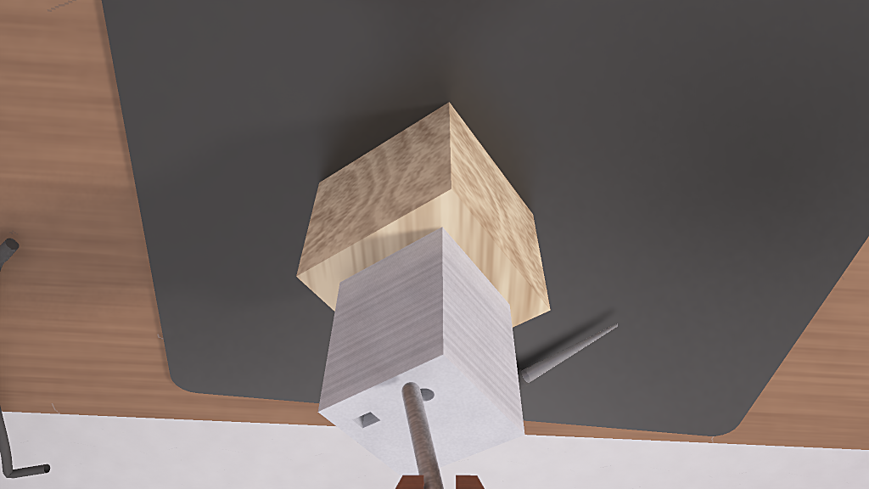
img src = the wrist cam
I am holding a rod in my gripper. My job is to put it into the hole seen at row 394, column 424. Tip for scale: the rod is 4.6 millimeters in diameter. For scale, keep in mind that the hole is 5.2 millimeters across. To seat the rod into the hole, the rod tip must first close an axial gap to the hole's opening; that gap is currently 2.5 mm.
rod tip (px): (409, 384)
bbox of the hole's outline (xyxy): [414, 388, 434, 401]
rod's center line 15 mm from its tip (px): (421, 436)
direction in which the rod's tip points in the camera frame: [-0.21, -0.65, 0.73]
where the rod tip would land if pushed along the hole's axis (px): (409, 376)
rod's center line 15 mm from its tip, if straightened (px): (407, 436)
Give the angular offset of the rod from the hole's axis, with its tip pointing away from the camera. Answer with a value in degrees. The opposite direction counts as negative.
-2
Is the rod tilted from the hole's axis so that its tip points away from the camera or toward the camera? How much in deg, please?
2° toward
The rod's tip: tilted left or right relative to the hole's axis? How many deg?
12° left
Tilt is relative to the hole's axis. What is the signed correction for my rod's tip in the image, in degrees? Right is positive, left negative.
12°
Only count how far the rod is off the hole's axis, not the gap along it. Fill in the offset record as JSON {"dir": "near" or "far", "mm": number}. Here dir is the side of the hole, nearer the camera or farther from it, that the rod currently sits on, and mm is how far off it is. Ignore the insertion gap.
{"dir": "near", "mm": 7}
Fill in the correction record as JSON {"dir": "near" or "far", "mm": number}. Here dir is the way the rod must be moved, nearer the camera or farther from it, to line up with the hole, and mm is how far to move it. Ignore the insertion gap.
{"dir": "far", "mm": 7}
